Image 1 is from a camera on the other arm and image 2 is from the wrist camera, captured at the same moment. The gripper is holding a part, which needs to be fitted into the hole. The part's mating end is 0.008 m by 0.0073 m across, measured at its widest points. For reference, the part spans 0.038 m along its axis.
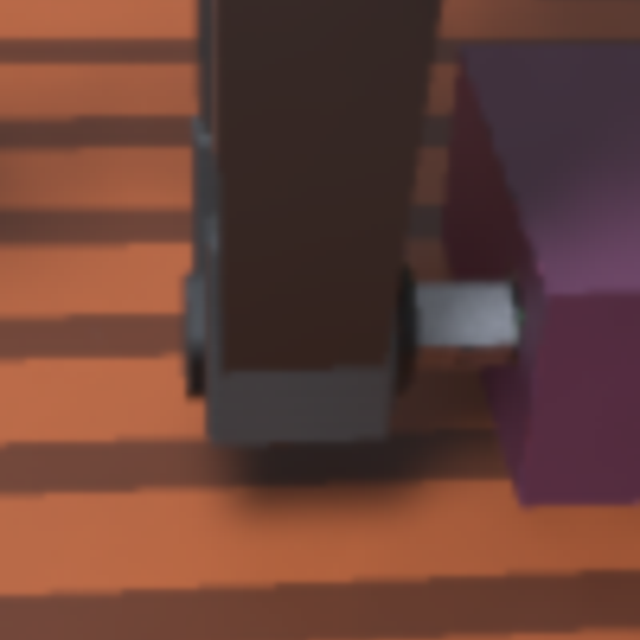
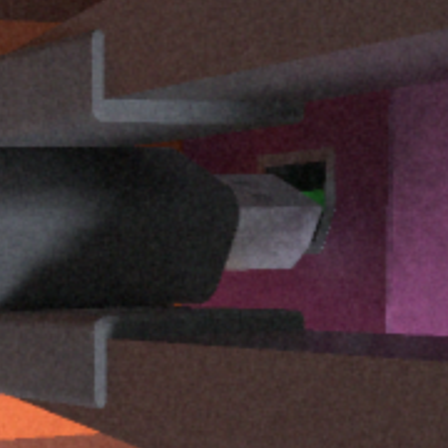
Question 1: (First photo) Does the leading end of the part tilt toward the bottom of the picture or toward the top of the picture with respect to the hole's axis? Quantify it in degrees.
1 degree up
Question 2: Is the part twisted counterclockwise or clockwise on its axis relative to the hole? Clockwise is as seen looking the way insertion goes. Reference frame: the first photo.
clockwise
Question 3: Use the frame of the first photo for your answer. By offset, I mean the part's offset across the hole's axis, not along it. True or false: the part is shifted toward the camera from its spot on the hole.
True
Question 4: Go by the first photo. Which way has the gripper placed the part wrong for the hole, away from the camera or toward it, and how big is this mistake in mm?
Toward the camera, 2 mm.
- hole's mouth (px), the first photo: (512,318)
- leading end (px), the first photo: (508,327)
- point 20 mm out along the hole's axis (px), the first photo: (347,320)
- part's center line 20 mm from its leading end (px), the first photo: (341,332)
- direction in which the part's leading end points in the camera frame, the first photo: [0.99, -0.03, 0.16]
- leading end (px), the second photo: (287,223)
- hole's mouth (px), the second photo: (294,202)
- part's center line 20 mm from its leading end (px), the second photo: (117,225)
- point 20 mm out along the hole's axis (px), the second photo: (125,202)
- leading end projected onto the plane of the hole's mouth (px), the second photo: (294,223)
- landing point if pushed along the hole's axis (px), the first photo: (515,327)
